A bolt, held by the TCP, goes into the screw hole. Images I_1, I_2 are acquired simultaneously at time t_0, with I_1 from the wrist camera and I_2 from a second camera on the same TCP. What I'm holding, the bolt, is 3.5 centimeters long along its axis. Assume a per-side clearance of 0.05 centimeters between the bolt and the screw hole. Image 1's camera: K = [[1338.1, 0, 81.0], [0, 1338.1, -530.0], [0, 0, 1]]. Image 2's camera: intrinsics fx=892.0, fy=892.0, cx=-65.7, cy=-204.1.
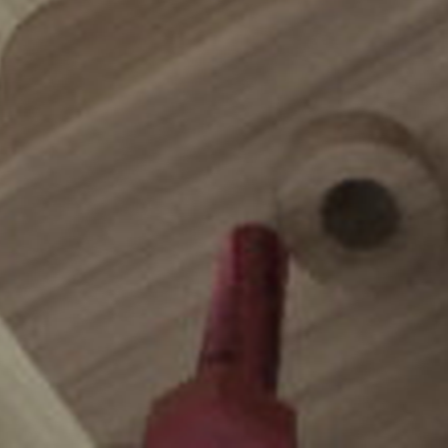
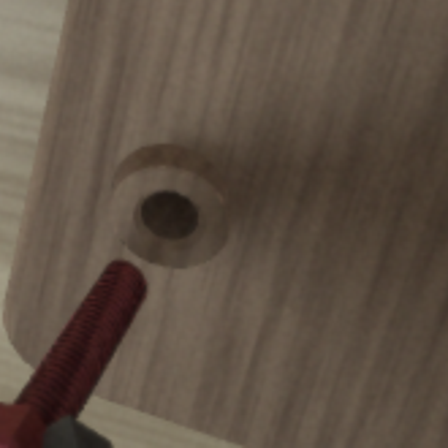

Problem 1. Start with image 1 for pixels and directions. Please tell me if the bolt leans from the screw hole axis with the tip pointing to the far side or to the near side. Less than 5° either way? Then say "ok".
far side

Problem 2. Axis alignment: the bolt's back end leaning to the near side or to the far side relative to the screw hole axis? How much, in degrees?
near side, 18°

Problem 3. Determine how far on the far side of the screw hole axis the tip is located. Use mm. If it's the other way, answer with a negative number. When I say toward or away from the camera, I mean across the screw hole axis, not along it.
1

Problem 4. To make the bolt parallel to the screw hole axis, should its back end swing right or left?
right

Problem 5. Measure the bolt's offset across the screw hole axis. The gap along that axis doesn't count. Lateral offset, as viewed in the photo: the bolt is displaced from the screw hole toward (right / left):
Left

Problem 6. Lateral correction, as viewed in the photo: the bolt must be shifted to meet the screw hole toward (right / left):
Right
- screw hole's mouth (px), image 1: (361, 222)
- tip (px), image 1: (255, 256)
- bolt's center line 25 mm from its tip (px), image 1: (232, 407)
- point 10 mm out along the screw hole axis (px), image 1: (378, 310)
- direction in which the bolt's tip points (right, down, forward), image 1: [0.19, 0.16, 0.97]
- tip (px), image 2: (126, 281)
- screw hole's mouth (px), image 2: (169, 220)
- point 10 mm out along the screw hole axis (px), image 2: (170, 279)
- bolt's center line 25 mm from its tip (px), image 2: (43, 414)
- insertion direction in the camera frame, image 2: [0.24, -0.23, 0.94]
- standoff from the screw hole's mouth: 2 mm
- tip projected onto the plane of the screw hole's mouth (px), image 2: (126, 269)
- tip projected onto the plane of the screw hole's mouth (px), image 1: (254, 238)

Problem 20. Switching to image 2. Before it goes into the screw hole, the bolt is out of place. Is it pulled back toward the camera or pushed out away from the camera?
Pushed out
